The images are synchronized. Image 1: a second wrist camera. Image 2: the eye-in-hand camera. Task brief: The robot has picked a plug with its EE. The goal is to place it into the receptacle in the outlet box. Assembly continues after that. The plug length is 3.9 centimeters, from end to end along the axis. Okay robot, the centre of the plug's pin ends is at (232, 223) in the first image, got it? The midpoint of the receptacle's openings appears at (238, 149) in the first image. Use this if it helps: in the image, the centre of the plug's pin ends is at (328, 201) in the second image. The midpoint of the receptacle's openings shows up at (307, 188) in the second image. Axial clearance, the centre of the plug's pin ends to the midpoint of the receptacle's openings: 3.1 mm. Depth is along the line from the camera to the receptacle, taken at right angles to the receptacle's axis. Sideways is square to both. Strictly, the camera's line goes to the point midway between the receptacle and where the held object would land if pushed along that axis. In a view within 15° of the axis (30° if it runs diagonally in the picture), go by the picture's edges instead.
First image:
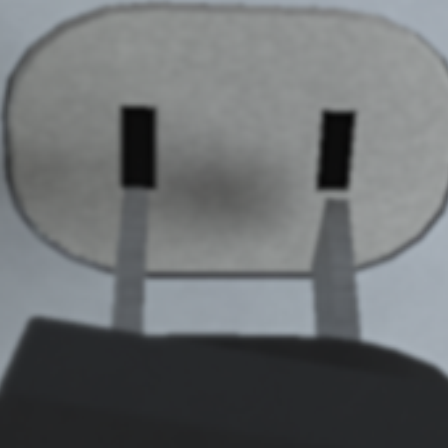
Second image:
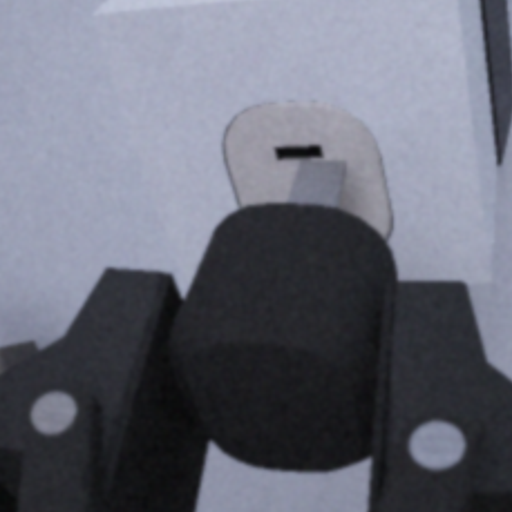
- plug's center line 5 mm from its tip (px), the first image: (233, 281)
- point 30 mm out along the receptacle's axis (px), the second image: (255, 337)
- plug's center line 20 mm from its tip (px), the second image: (304, 293)
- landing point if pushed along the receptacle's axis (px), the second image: (332, 188)
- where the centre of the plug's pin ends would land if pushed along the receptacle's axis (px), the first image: (234, 192)
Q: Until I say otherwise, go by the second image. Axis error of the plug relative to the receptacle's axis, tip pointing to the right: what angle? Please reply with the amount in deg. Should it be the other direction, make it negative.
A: -2
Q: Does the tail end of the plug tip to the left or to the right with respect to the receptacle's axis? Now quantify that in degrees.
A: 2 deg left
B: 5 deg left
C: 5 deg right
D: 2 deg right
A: D
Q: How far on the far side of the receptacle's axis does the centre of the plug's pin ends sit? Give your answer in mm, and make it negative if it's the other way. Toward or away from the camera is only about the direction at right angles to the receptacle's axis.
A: -2
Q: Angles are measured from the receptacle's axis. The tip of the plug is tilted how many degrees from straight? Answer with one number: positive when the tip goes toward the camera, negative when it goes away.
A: -3°
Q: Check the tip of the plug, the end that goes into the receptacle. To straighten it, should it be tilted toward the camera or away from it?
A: Toward the camera
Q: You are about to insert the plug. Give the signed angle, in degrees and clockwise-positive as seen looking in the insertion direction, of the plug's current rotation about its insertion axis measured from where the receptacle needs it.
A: +5°
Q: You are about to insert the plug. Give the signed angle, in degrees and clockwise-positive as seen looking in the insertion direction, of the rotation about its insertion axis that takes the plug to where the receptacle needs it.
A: -5°
